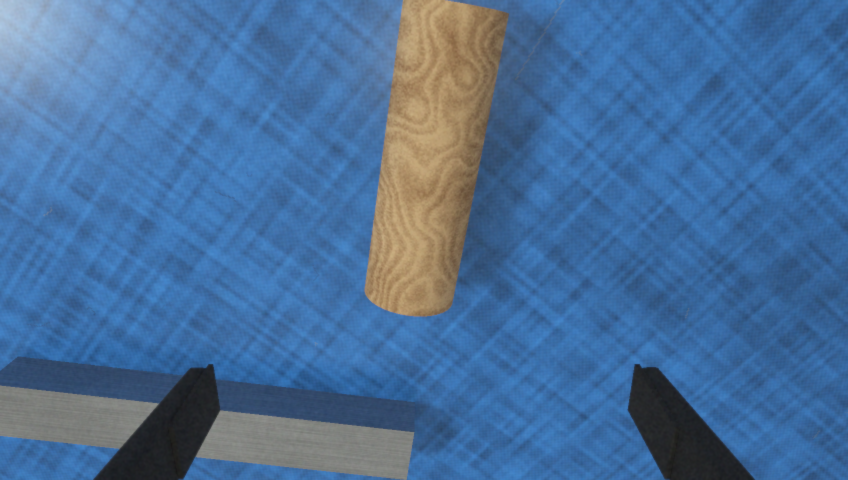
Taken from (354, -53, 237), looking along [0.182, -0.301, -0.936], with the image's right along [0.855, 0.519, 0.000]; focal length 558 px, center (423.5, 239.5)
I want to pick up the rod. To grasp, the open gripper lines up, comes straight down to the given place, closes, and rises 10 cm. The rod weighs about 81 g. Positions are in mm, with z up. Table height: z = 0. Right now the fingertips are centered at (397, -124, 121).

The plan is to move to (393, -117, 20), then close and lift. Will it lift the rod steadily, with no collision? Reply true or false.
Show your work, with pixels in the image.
Open fingertips: (299, 223) and (546, 223)
Their height above the table: 20 mm
Way in: clear.
The fingers overlap it by 19 mm from their tips.
Width at the pads: 40 mm
Once gripped, the pads press on it about 10° from head-on.
Weight: about 81 g
Center of mass: (430, 163), 25 mm horizontally from the middle of where it's gripped
The pads can hold that.
Answer: true
